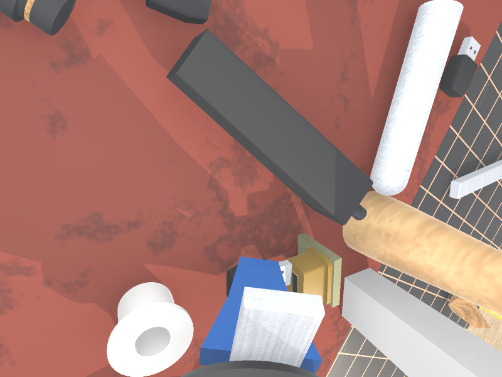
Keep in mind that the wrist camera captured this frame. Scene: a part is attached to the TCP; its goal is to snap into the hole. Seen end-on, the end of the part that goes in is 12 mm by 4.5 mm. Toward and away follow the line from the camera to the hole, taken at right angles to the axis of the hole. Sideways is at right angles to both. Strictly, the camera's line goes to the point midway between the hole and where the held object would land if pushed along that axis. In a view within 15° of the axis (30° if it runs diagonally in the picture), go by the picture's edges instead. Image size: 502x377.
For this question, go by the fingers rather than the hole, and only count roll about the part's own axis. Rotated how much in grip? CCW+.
+17.7°

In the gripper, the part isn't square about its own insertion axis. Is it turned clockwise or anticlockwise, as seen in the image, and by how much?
anticlockwise, 17.7°

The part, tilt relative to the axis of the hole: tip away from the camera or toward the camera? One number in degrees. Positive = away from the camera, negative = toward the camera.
4.4

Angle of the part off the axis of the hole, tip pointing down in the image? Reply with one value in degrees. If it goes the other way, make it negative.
4.9

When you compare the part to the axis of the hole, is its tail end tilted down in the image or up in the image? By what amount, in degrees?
up, 4.9°
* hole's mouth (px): [294, 284]
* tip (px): [289, 272]
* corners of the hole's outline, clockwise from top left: [292, 271], [297, 276], [297, 296], [292, 291]

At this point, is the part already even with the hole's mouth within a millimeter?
yes
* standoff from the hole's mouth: 1 mm
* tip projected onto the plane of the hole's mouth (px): [290, 271]
